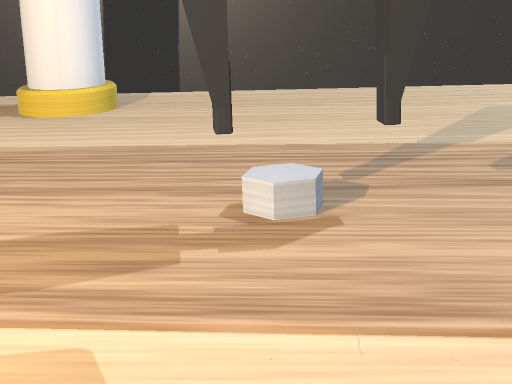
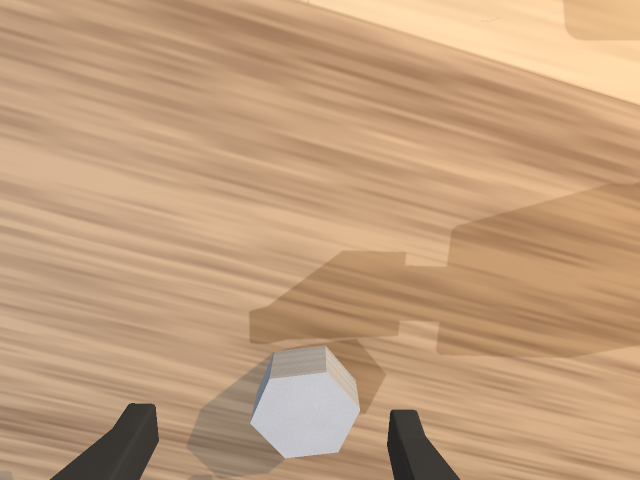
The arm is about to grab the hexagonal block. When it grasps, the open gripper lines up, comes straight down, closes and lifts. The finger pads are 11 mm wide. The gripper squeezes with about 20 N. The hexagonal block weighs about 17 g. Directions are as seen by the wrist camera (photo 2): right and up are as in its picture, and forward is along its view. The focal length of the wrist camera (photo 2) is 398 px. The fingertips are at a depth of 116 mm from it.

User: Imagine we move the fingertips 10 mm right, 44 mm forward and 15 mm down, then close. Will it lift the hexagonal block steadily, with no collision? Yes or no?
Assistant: Yes
